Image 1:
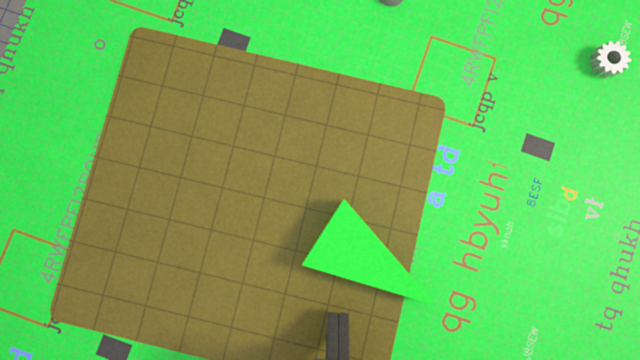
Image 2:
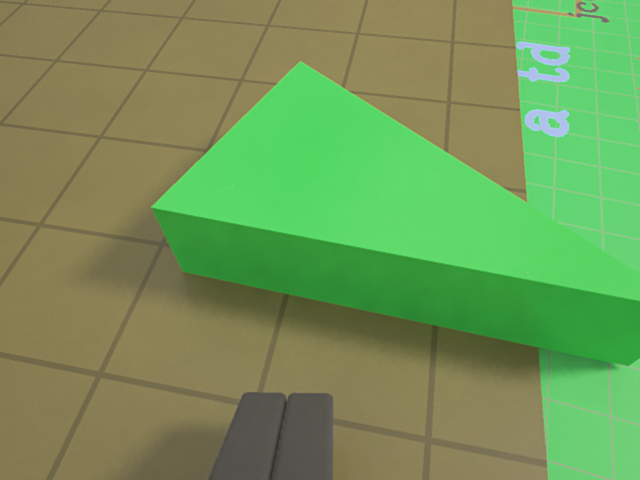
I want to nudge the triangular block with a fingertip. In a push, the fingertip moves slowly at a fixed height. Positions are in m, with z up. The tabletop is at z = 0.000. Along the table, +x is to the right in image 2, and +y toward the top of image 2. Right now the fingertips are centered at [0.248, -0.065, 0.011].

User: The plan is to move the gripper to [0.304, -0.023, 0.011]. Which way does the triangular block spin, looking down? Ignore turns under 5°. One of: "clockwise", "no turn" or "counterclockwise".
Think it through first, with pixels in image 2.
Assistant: The push goes from [288, 439] to [495, 275].
In image 2, it goes mostly right.
The center of mass is at [356, 211]. Projected to the push's height, it's at [356, 221].
The push's line passes below the center of mass.
Pushing right, below the center of mass, turns it counterclockwise.
Answer: counterclockwise

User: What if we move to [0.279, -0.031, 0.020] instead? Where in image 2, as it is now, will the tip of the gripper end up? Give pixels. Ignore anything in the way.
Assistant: [414, 283]

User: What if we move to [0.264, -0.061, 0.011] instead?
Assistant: [357, 420]
